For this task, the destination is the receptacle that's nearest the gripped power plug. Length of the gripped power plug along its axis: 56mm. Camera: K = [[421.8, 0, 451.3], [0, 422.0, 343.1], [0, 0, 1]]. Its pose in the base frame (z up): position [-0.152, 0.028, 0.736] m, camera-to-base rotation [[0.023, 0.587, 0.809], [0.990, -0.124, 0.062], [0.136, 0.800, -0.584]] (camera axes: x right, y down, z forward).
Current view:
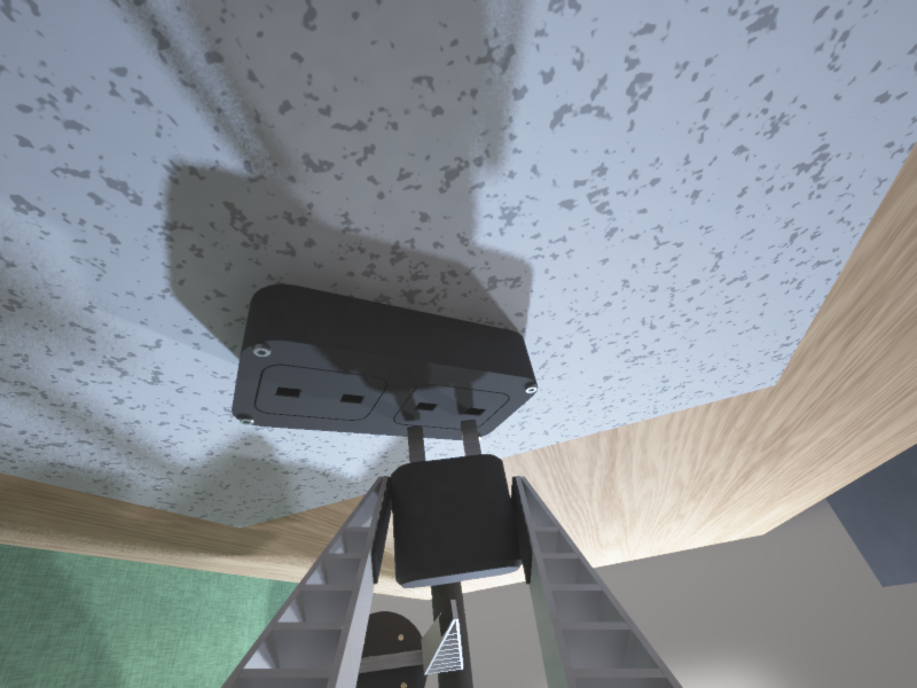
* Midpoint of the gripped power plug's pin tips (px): [441, 424]
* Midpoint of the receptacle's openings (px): [451, 409]
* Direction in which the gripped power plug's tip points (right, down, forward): [-0.13, -0.80, 0.58]
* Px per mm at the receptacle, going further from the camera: 1.1
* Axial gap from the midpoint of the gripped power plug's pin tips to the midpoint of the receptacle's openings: 2 mm
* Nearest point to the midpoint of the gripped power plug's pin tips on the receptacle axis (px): [451, 414]
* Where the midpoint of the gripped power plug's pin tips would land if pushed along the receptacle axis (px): [440, 419]

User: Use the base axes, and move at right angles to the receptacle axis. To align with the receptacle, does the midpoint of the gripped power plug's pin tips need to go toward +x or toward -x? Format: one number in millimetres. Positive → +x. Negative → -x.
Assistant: -8

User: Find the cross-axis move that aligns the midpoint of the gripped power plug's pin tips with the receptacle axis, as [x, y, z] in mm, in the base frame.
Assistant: [-8.1, 4.6, 0.0]

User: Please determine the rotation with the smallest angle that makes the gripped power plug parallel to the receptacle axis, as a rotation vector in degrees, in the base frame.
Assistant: [0, 0, 0]

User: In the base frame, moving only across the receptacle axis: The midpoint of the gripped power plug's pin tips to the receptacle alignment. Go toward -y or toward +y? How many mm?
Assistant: +y, 5 mm

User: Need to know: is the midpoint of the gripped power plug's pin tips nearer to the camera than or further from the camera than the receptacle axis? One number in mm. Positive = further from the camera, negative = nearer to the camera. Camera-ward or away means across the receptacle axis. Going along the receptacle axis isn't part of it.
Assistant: 8

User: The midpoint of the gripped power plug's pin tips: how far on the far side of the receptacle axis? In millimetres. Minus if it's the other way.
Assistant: 8

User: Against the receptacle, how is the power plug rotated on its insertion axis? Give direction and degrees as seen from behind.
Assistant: Anticlockwise 25°

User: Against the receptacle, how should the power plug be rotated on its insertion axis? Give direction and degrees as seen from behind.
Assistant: Clockwise 25°
